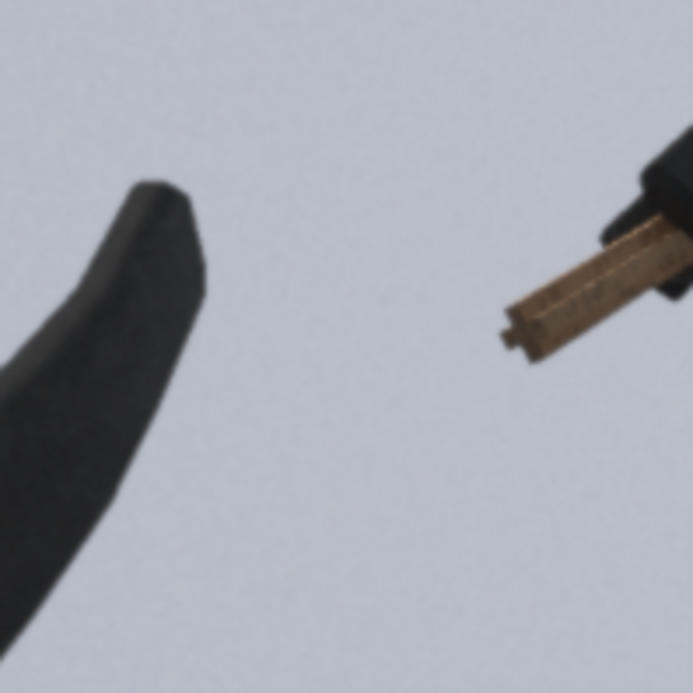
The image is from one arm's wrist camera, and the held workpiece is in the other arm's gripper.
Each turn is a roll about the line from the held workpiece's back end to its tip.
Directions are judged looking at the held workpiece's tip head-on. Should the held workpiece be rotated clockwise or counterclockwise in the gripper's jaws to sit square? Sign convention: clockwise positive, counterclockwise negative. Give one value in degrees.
-26.6
